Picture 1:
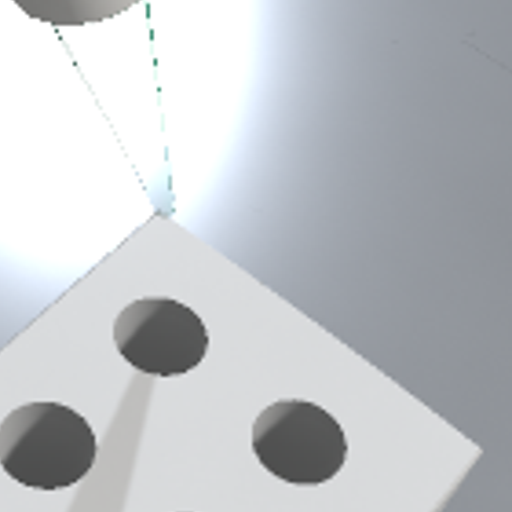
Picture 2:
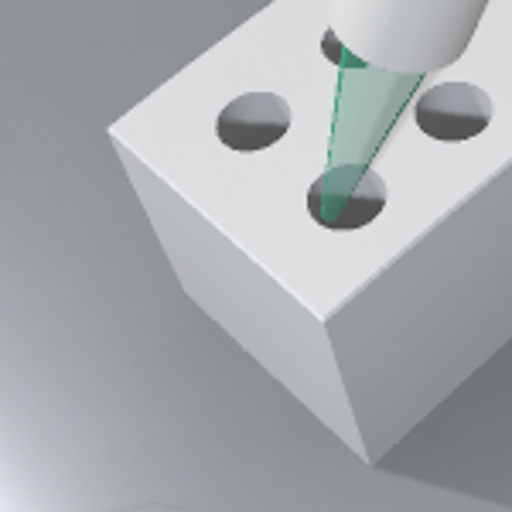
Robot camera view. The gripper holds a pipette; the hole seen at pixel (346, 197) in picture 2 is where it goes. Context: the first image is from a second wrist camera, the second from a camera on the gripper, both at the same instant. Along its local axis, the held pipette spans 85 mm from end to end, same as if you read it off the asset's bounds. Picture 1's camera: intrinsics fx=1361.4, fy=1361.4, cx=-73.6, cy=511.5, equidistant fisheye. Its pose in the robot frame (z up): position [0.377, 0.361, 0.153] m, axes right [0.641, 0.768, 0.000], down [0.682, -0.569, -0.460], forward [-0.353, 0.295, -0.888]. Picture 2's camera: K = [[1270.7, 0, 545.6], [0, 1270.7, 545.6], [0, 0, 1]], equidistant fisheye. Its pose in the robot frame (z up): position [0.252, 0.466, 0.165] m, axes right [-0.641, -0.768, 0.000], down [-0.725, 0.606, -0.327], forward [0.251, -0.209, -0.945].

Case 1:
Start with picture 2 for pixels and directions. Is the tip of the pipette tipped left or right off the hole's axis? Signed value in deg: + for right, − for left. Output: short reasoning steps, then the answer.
Tip at (329, 214)
30 mm back along its center line: (393, 36)
If it were straight, that would be at (280, 30)
The difference has a component of 108.0 px right
At about 11.29 px/mm, that's 108.0 / 11.29 = 9.6 mm
Its top leans asin(9.6 / 30) = 19° that way, so its tip points left
Final answer: -19

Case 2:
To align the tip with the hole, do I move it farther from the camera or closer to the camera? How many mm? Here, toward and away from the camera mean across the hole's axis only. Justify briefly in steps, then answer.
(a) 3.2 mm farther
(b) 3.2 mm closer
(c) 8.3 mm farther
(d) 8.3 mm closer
Picture 2: tip at (329, 214), hole at (346, 197)
Picture 1: tip at (165, 211), hole at (160, 335)
Let g be the gap along the axis, d the offset away from picture 2's camera, and s the offset to the right in picture 2
s ≈ -2.4 mm
In picture 2 it looks -1.4 mm out along the axis: 0.59 g + 0.81 d + 0.01 s = -1.4
In picture 1 it looks 12.1 mm out along the axis: 0.59 g - 0.68 d - 0.44 s = 12.1
Solving: g = 9.1 mm, d = -8.3 mm
Final answer: c
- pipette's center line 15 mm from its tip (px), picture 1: (133, 110)
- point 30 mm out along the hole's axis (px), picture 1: (211, 130)
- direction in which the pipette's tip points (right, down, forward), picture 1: [0.33, 0.43, 0.84]
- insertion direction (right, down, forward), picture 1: [0.00, 0.46, 0.89]
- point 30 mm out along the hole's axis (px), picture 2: (306, 27)
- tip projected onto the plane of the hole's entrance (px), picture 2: (340, 259)
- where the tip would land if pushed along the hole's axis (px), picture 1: (153, 267)
